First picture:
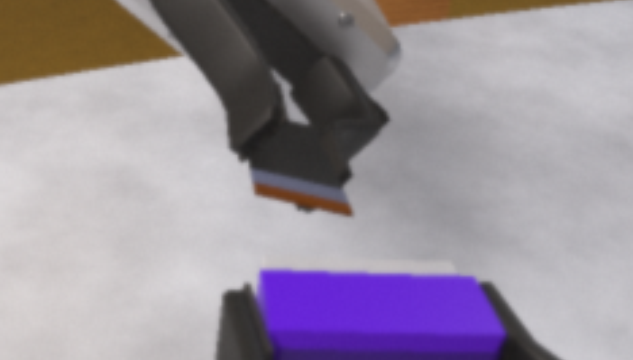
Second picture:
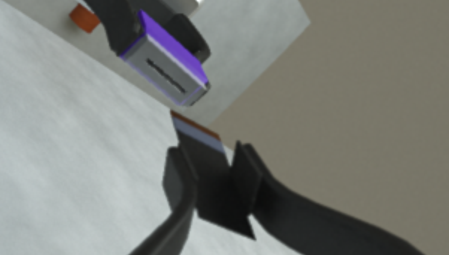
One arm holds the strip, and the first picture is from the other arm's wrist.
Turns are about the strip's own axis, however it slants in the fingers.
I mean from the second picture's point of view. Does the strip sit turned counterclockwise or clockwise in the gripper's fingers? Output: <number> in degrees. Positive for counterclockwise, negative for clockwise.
-28
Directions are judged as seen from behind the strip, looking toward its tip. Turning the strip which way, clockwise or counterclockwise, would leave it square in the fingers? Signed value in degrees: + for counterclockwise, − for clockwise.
28
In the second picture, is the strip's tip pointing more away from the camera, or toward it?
Away
